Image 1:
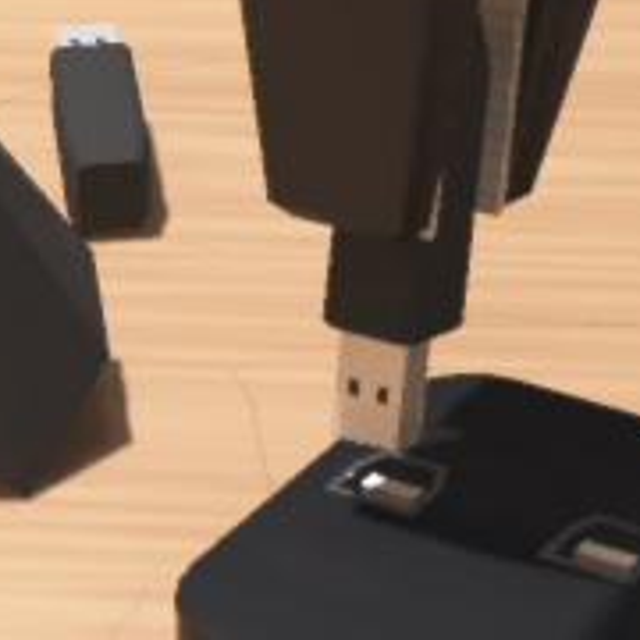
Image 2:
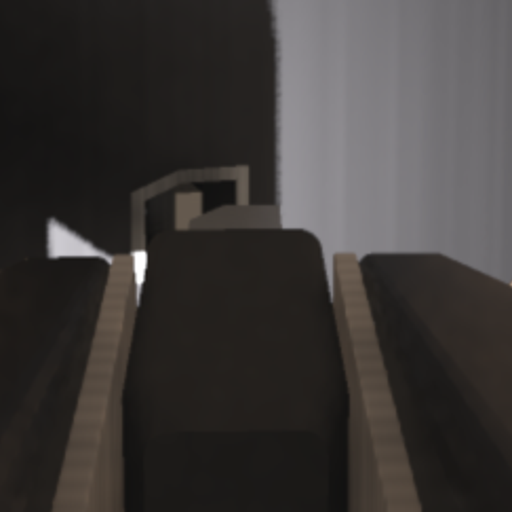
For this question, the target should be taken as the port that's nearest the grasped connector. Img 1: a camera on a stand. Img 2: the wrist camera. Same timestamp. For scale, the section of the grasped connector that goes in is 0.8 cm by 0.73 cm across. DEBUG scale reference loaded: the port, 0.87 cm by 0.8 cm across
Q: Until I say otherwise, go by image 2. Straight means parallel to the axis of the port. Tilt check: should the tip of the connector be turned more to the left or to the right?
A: left
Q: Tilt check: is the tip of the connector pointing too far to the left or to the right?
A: right
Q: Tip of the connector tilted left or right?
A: Right
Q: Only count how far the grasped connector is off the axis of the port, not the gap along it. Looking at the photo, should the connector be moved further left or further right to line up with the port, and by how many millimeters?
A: Further left, 2.1 mm
